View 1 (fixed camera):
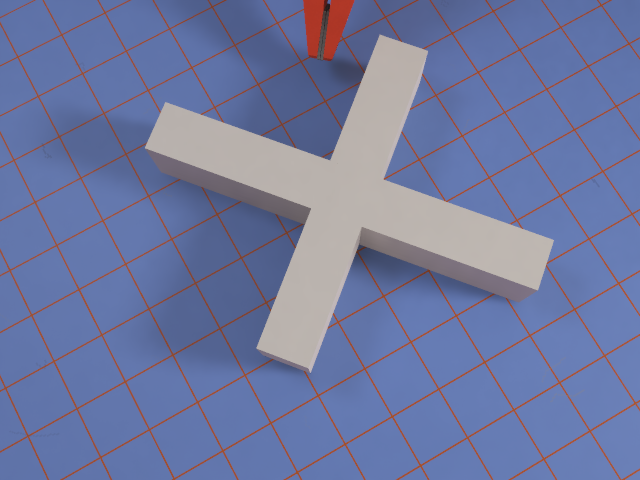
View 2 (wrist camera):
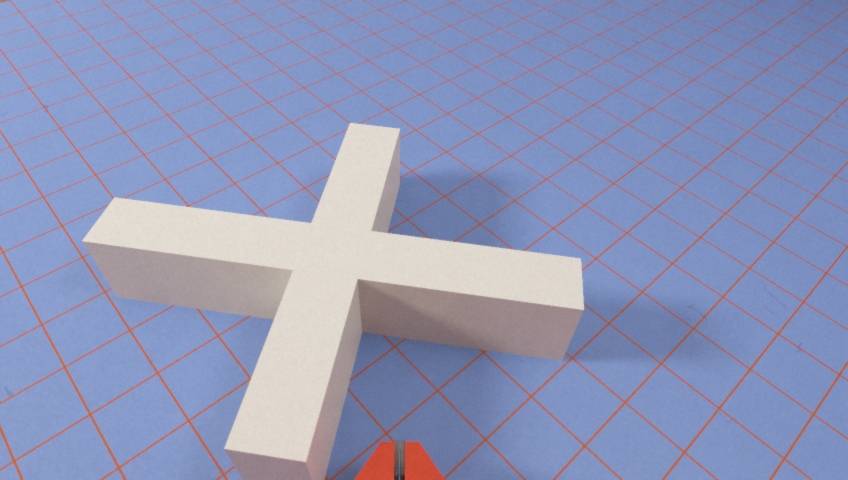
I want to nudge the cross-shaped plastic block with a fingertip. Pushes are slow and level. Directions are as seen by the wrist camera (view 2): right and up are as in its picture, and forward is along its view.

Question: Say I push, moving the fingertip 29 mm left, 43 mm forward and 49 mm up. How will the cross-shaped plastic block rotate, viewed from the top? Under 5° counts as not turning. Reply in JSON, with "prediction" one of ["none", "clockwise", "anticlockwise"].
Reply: {"prediction": "clockwise"}

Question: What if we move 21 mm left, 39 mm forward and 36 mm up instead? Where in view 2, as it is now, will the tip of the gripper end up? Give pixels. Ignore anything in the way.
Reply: [347, 315]

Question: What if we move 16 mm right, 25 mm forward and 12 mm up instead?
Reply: [451, 394]
